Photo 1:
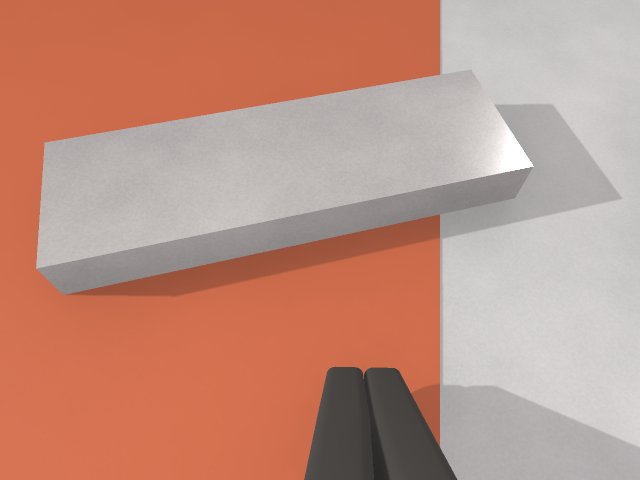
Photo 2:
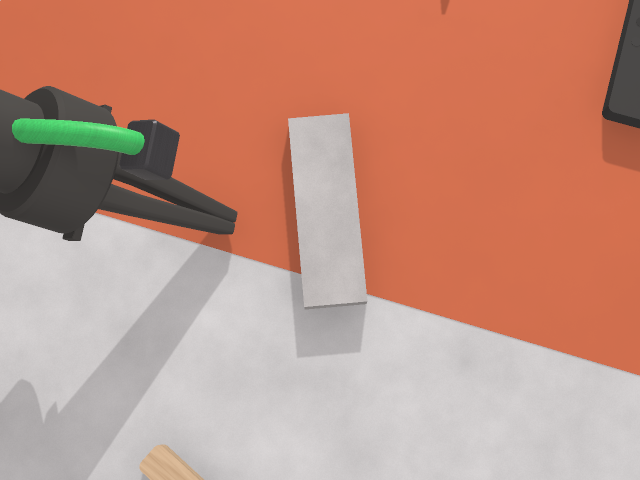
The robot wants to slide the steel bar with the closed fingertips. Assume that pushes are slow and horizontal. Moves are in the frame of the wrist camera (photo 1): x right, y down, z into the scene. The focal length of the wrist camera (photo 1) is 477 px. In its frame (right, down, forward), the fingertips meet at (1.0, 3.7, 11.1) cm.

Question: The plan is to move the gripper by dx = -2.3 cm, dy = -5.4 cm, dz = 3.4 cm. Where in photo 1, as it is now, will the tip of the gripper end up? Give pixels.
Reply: (276, 185)

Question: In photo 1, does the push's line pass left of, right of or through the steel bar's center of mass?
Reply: Left of it

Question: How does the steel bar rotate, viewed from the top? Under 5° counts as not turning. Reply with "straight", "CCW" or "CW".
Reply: CW
